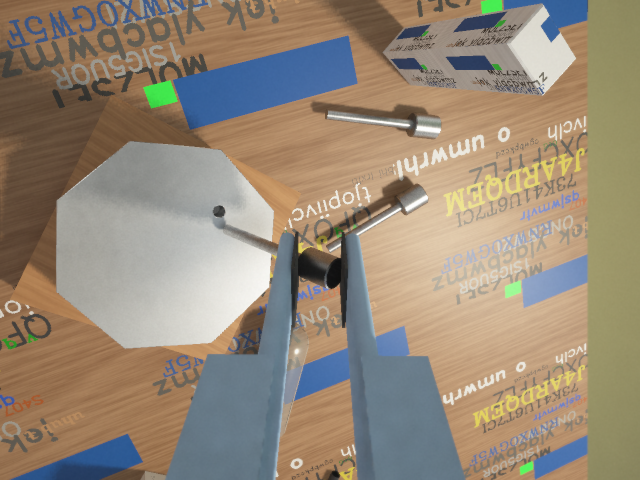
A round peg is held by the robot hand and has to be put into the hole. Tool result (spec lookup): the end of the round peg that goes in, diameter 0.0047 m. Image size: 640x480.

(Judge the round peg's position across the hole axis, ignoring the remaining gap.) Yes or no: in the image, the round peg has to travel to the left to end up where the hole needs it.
Yes
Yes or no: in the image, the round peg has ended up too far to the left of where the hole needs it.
No
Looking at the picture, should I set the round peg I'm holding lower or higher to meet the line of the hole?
higher
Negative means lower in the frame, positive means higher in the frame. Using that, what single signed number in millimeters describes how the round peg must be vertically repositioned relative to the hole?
+7.5 mm
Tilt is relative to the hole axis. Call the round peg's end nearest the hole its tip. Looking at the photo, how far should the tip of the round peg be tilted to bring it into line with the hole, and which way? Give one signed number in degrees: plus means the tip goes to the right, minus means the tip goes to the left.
30°
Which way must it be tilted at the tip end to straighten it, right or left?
right
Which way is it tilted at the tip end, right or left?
left
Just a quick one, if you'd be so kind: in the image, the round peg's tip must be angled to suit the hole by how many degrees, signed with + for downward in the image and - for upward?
+11°
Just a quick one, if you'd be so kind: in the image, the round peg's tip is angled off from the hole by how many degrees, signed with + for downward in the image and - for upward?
-11°
